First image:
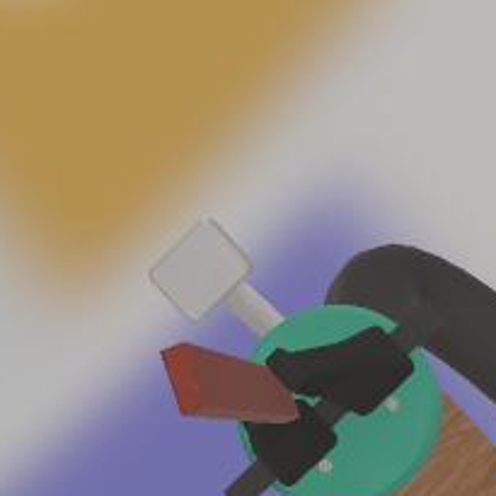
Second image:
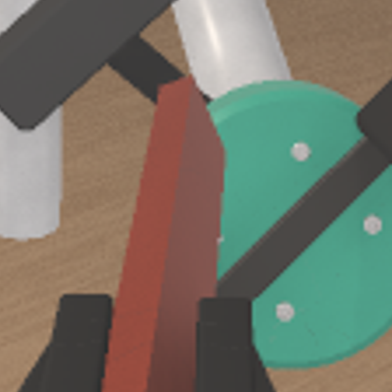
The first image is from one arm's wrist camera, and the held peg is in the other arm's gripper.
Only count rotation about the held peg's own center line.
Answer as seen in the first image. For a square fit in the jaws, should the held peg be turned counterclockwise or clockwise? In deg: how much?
Counterclockwise, 23°
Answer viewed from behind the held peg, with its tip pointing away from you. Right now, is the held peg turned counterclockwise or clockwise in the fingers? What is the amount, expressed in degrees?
Counterclockwise, 23°
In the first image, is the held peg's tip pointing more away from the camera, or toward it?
Toward
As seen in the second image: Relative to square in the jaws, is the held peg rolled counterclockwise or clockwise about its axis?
Counterclockwise
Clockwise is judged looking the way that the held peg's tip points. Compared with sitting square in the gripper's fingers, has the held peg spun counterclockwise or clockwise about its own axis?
Counterclockwise
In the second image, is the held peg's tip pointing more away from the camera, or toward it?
Away
